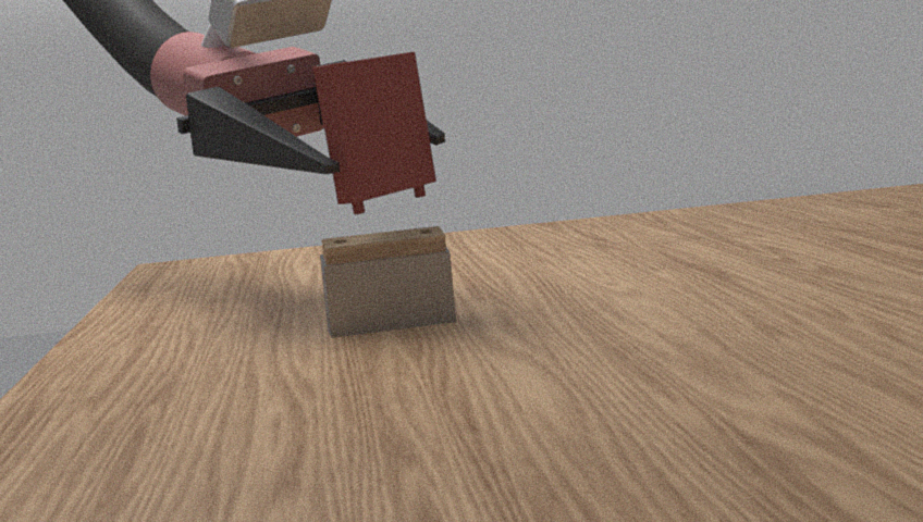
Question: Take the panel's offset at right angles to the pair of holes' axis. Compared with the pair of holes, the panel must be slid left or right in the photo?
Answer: Left
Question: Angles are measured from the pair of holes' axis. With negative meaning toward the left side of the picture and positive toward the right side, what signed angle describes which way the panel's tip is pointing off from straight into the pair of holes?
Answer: +6°
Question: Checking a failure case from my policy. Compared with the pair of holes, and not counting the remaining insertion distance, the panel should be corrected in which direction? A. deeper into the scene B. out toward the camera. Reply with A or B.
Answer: B
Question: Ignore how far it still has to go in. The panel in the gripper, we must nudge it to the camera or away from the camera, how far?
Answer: To the camera, 11.7 mm.
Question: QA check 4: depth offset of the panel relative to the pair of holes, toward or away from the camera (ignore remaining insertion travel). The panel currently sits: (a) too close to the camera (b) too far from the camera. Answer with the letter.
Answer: b
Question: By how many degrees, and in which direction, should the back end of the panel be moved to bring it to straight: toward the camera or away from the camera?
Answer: 9°, toward the camera
